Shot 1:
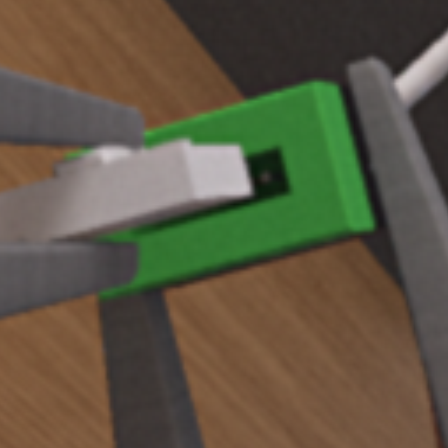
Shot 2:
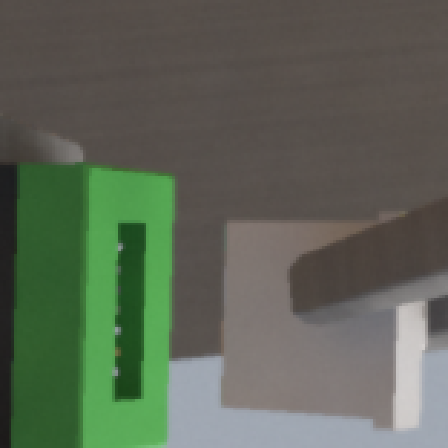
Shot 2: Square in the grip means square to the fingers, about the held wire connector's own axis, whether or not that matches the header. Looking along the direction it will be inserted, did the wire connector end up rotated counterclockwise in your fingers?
Yes
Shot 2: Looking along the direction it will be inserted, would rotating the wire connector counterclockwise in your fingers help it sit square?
No
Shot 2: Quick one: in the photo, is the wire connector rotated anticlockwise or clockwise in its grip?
It's rotated anticlockwise in its grip.
